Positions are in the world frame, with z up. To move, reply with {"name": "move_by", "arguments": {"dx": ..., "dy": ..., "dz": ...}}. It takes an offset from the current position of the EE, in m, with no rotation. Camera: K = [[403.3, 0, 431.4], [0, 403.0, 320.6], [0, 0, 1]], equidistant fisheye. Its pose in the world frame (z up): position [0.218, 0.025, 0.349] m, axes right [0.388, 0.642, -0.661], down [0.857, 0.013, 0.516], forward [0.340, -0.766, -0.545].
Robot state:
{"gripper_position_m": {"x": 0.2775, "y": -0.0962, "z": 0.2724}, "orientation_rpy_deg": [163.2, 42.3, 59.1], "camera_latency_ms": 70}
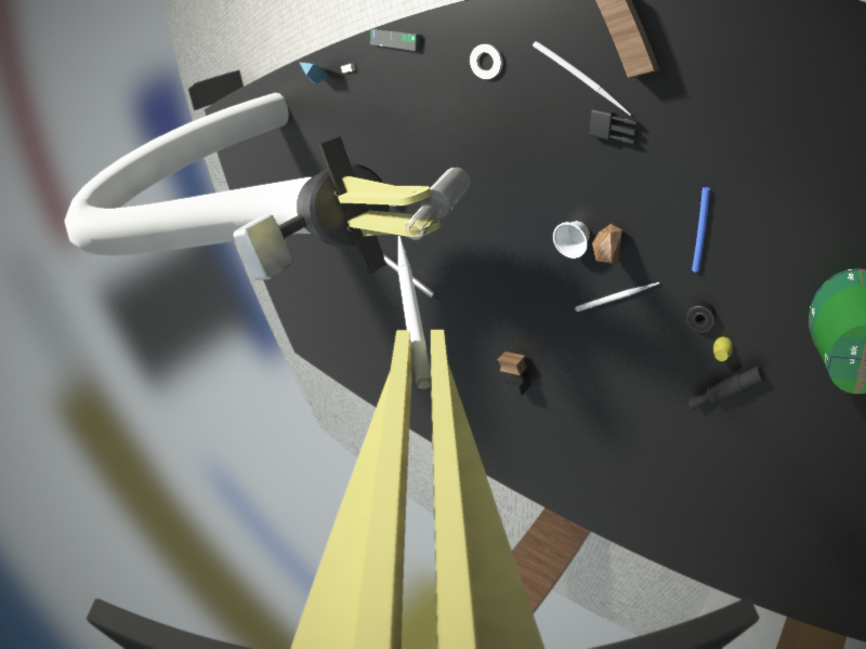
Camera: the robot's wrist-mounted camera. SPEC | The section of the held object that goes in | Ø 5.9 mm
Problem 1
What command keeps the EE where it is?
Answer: {"name": "move_by", "arguments": {"dx": 0.0000, "dy": 0.0000, "dz": 0.0000}}
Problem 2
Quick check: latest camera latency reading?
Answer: 70 ms
